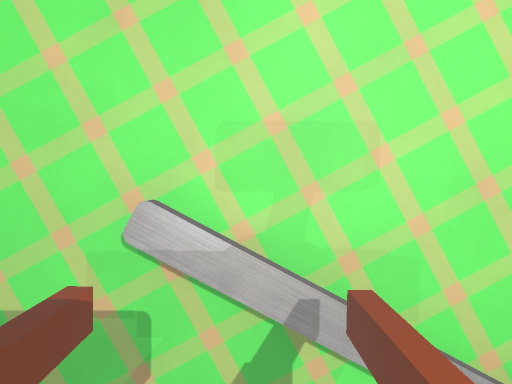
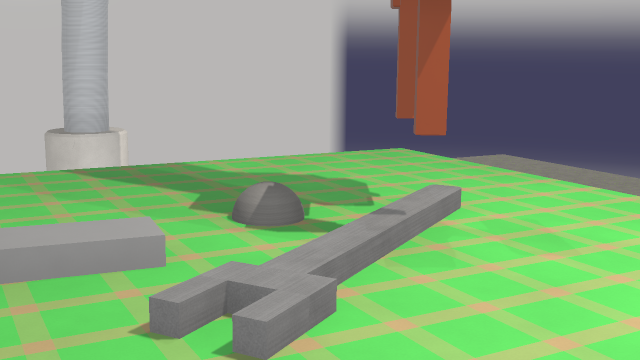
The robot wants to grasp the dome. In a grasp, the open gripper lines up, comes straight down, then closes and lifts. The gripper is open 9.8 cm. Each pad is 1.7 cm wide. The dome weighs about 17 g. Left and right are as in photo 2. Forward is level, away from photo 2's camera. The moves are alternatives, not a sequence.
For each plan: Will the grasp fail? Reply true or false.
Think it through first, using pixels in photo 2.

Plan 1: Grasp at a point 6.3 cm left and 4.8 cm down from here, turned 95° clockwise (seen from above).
Open fingertips: [246, 194] and [394, 198]
Their height above the table: 1.5 cm
Way in: a finger hits the dome at [246, 189].
Answer: true

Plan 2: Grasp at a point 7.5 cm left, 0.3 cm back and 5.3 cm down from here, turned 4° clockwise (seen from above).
Open fingertips: [292, 221] and [307, 190]
Their height above the table: 1.0 cm
Way in: clear.
The fingers overlap it by 1.0 cm from their tips.
They meet a corner or a slope.
That's too steep for friction to hold.
Answer: true
